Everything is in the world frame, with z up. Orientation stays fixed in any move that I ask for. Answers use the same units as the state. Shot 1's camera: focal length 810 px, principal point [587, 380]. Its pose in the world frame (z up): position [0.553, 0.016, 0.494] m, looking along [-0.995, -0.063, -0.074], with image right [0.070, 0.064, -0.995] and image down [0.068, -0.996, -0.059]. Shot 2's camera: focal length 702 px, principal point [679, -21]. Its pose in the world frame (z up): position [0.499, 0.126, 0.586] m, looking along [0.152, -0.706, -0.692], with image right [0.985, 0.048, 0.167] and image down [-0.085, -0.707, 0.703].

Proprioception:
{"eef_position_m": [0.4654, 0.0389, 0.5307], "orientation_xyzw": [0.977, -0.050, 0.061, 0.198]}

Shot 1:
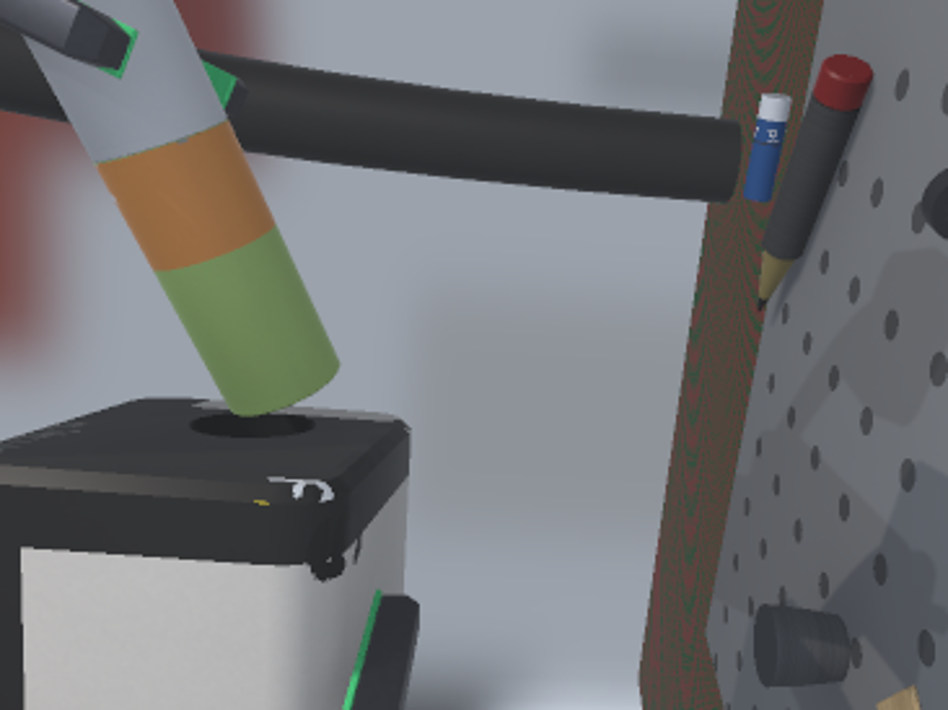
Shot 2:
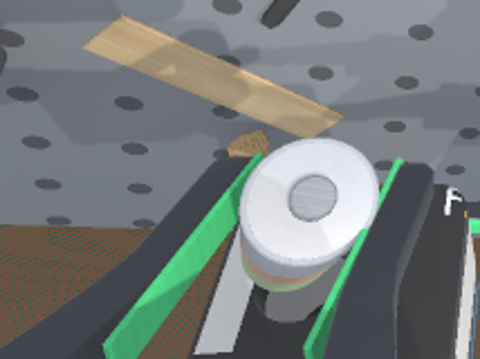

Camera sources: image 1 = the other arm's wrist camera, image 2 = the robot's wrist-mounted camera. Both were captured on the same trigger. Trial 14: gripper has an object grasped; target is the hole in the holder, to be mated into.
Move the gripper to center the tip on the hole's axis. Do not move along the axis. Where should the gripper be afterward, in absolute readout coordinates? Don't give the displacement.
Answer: [0.4668, 0.0388, 0.5341]
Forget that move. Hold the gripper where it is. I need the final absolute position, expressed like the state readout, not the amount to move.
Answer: [0.4654, 0.0389, 0.5307]
